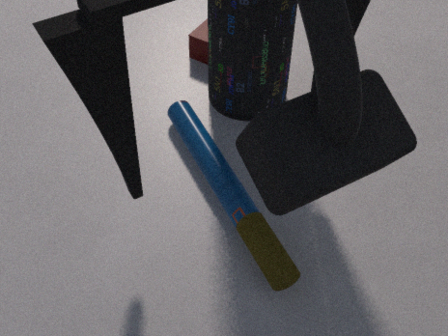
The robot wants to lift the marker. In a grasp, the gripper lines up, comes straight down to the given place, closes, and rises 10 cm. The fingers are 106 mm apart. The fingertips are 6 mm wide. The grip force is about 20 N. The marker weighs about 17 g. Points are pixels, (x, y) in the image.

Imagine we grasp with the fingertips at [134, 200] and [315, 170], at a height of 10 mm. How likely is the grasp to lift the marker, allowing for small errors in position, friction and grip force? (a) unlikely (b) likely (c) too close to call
c
